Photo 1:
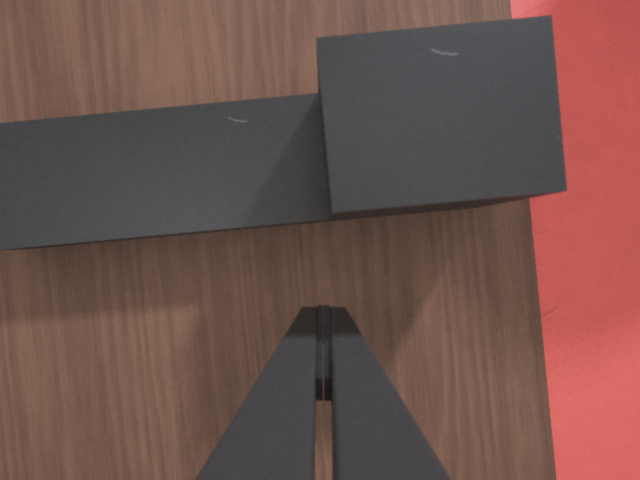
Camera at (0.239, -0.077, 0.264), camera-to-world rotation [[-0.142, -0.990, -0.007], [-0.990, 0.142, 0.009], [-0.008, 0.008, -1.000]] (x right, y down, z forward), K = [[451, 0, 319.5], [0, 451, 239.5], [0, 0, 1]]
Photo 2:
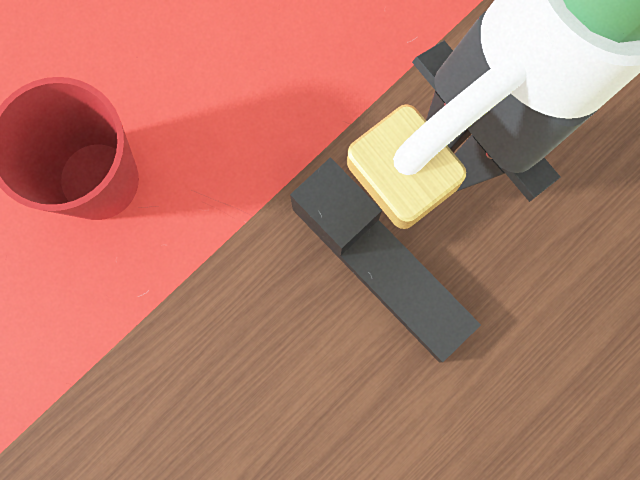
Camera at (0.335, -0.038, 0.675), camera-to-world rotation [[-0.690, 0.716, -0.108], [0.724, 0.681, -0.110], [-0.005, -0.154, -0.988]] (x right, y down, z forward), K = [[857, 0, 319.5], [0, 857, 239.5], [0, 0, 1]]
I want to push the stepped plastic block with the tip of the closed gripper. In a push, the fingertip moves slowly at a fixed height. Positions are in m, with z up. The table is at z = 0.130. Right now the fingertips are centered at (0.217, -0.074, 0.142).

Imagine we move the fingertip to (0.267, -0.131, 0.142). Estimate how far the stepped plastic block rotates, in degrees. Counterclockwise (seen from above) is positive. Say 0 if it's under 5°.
21

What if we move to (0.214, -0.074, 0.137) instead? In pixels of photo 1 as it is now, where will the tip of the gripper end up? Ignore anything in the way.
(325, 324)
